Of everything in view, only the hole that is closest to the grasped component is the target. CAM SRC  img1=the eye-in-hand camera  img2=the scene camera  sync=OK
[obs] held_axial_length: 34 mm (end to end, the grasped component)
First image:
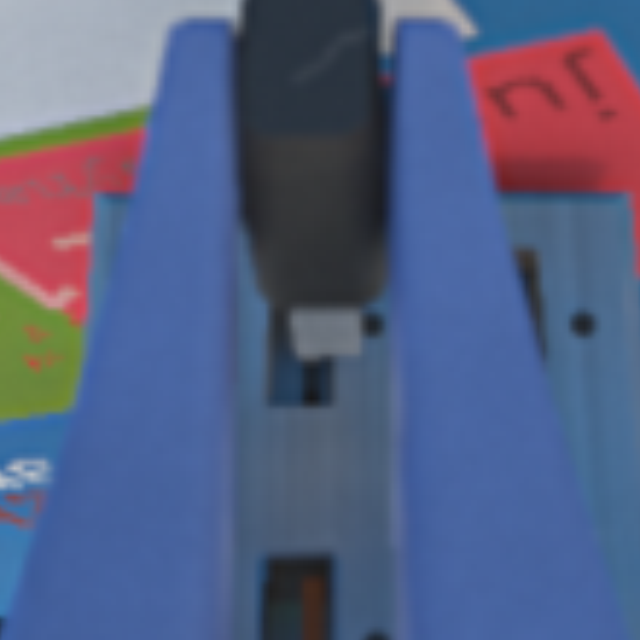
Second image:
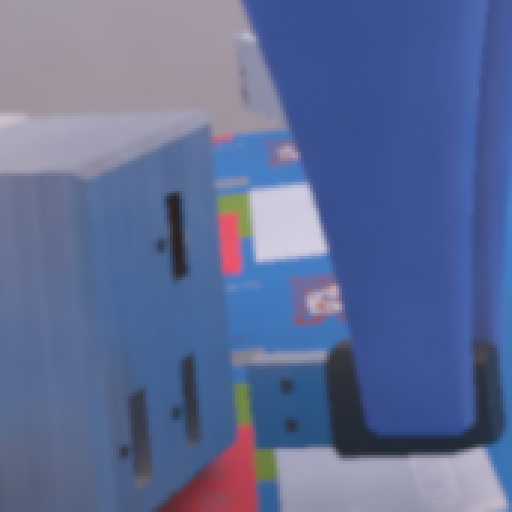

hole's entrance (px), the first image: (299, 325)
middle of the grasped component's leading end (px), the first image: (328, 274)
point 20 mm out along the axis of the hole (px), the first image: (298, 211)
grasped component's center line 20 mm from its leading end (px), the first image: (316, 149)
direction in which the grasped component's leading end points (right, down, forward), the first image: [0.04, 0.52, 0.86]
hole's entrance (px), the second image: (190, 400)
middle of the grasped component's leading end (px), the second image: (255, 401)
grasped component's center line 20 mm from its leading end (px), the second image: (394, 396)
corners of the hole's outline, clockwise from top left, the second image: (179, 361), (194, 350), (202, 438), (187, 450)
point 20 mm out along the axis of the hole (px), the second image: (324, 399)
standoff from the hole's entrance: 10.6 mm
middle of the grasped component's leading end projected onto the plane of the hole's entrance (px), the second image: (184, 402)
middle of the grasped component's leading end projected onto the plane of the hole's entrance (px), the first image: (327, 331)
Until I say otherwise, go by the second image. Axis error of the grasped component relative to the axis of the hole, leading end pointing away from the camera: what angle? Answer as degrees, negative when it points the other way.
-2.1
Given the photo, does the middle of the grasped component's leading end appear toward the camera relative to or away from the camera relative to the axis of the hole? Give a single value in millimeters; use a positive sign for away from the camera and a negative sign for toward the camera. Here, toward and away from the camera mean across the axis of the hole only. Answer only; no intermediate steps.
-2.1
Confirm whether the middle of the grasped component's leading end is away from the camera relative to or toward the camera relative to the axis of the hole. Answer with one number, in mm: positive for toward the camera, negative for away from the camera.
2.1
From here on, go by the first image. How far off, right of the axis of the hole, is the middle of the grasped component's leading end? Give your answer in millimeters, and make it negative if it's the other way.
2.1
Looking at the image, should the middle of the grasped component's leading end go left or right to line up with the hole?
left
